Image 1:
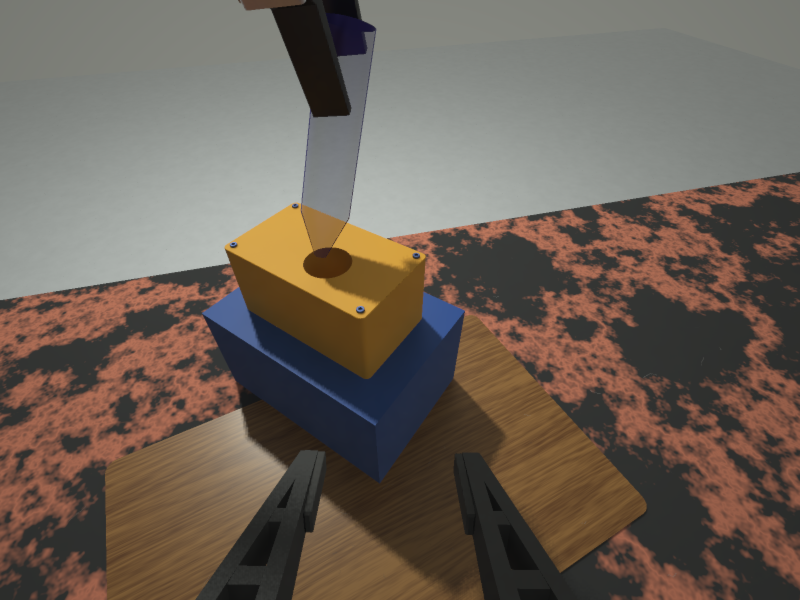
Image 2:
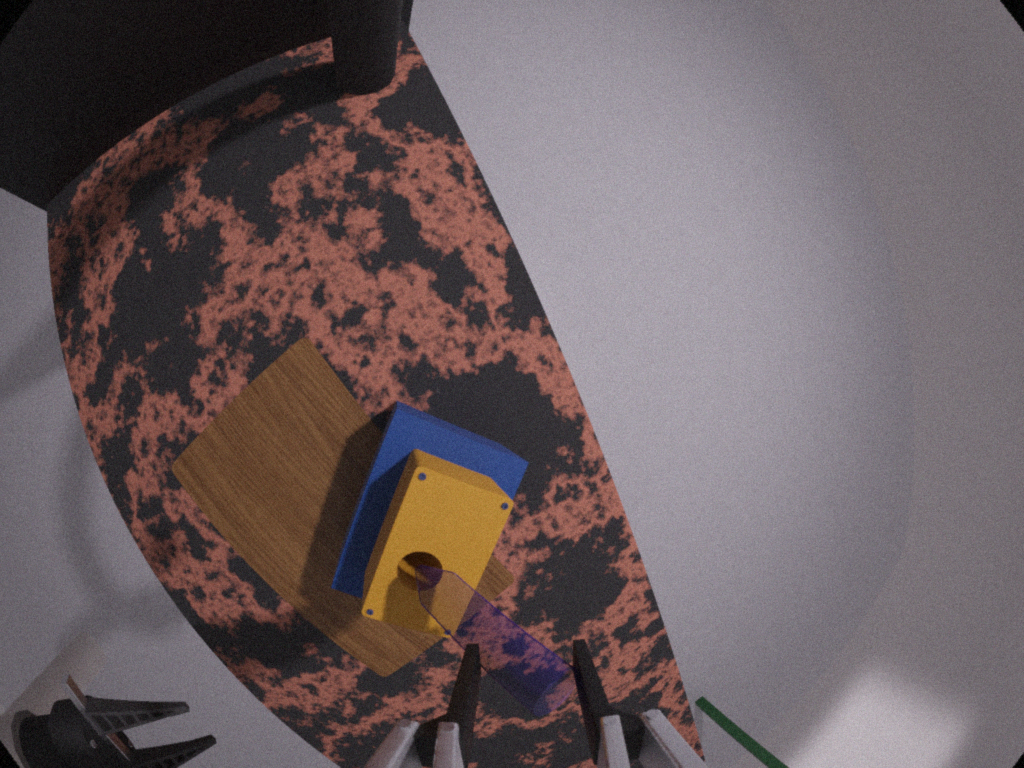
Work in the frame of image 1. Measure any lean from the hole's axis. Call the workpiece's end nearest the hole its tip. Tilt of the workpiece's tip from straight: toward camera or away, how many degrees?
Toward, 19°

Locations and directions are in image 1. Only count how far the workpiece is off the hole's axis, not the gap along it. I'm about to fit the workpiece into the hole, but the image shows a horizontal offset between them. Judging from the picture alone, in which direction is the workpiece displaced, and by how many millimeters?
Left, 4 mm.

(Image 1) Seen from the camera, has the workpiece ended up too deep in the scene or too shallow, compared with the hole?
Too deep

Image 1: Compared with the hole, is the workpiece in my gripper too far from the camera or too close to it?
It's too far from the camera.

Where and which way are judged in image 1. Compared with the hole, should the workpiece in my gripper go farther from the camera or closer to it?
It should go closer to the camera.

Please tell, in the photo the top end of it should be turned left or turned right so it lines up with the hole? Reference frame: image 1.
left

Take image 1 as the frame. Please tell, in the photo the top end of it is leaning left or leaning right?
right
